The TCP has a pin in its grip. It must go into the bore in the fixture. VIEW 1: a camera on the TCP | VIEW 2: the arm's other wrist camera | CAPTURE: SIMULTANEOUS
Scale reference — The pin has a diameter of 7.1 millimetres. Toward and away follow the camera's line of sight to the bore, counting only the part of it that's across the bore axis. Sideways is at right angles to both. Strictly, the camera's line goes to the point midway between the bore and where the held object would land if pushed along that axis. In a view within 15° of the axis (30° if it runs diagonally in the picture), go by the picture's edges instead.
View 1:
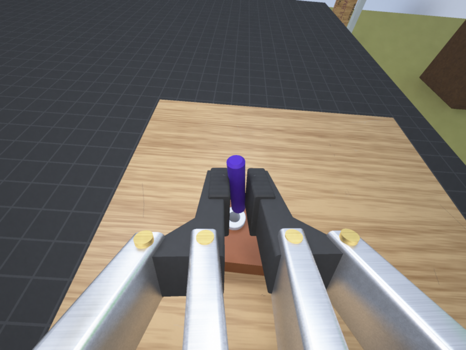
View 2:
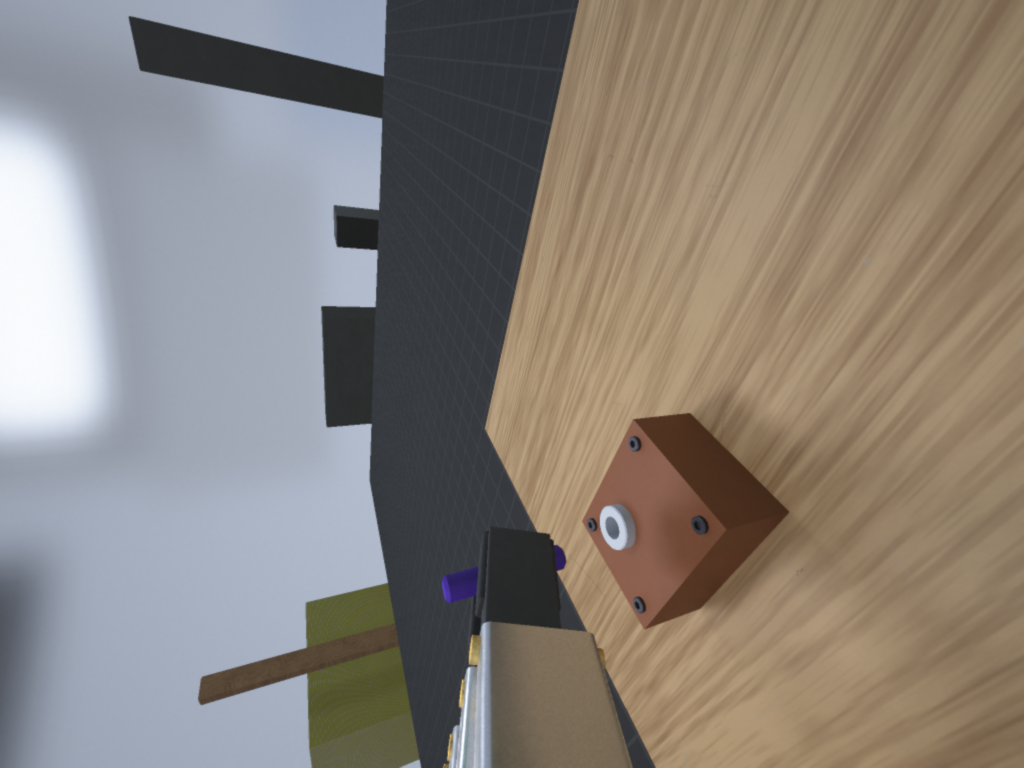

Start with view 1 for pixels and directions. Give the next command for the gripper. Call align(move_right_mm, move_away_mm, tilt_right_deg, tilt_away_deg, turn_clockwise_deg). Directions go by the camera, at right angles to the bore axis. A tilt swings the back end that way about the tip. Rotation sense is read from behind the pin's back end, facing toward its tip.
align(-1.6, 5.7, 6, -1, 0)
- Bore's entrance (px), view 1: x=234, y=216
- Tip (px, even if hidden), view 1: x=238, y=208
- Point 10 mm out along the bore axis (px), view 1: x=235, y=209
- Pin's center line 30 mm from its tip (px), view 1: x=236, y=170
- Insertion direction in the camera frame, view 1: [-0.06, 0.60, 0.80]
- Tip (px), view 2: x=562, y=556
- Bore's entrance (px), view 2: x=612, y=527
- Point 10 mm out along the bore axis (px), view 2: x=587, y=533
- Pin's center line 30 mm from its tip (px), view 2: x=465, y=584
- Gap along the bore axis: 22.7 mm
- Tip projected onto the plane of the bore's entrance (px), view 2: x=622, y=540
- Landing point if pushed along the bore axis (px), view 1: x=235, y=225
